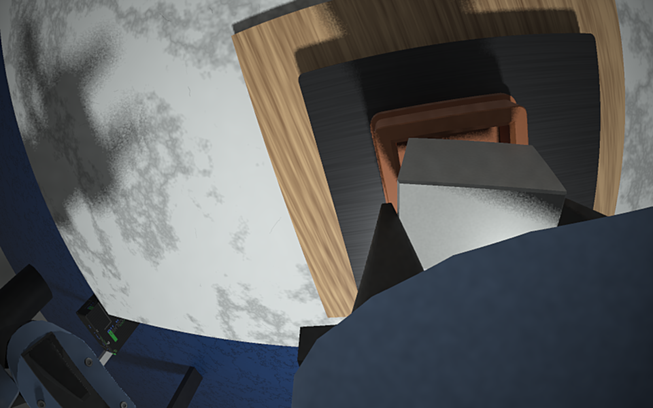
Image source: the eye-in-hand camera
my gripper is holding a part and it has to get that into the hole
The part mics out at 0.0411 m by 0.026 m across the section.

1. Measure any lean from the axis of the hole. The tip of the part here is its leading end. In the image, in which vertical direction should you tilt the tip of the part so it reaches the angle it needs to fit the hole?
Down

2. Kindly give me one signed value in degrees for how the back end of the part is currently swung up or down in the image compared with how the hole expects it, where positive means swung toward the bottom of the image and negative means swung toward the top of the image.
+4°

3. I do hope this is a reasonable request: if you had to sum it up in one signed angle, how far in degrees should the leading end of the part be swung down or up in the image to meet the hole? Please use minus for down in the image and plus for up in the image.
-4°

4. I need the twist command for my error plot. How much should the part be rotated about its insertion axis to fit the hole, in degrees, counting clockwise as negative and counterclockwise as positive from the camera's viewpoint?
9°

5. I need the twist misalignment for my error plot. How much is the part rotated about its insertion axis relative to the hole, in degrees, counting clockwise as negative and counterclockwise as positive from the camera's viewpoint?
-9°

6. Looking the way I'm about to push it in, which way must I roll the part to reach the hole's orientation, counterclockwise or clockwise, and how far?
Counterclockwise, 9°.

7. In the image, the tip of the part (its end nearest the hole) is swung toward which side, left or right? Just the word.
right

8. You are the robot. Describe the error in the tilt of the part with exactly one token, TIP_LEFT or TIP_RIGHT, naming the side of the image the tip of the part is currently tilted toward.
TIP_RIGHT

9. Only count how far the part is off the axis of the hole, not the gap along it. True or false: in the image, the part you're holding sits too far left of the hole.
False

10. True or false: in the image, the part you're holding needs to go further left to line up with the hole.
True

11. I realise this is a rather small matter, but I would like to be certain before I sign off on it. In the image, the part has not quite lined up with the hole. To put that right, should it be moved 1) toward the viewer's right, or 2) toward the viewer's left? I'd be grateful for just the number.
2
